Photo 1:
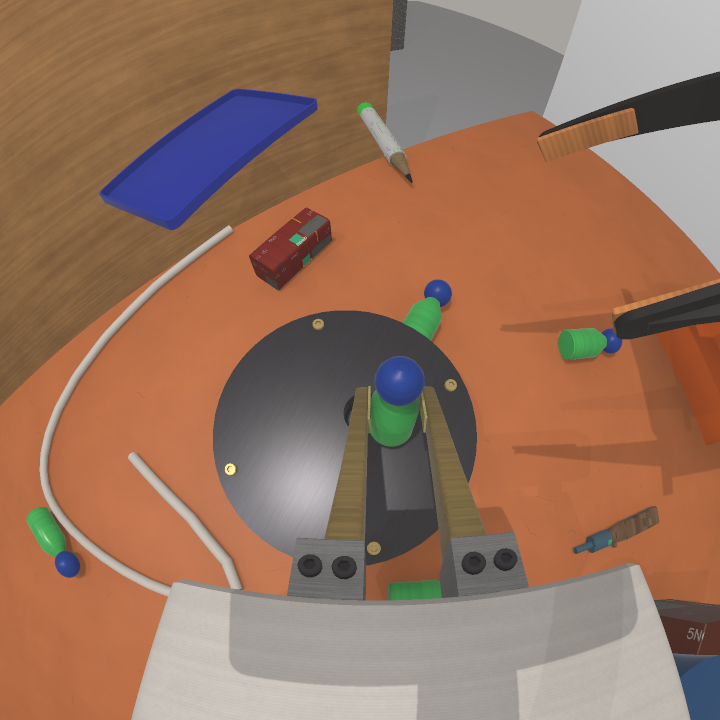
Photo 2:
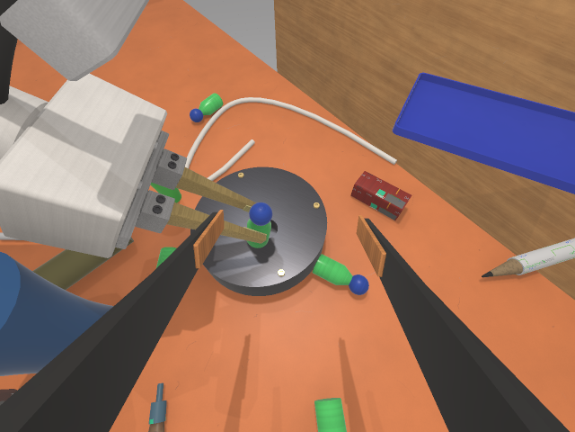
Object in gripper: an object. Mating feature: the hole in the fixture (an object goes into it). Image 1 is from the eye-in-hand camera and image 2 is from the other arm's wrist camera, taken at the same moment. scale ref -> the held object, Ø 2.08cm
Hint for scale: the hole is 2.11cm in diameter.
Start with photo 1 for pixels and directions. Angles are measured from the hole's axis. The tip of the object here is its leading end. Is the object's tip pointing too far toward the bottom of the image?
Yes
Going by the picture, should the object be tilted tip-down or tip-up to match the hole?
tip-up
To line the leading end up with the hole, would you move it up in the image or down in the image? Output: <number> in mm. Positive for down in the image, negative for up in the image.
-8
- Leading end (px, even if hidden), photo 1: [391, 426]
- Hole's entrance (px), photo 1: [364, 412]
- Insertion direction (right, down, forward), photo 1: [-0.01, 0.40, 0.92]
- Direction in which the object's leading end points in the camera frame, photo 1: [0.00, 0.55, 0.84]
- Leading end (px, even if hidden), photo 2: [257, 238]
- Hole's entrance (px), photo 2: [266, 228]
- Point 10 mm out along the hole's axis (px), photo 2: [266, 223]
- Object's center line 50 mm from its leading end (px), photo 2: [261, 209]
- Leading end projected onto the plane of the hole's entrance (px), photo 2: [258, 240]
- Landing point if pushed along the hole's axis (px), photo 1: [390, 428]
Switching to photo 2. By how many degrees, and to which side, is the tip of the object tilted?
9° to the left
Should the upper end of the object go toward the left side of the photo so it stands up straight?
Yes
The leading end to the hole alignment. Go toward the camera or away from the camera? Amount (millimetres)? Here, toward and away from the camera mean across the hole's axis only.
Away, 10 mm
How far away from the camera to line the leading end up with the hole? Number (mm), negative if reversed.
+10
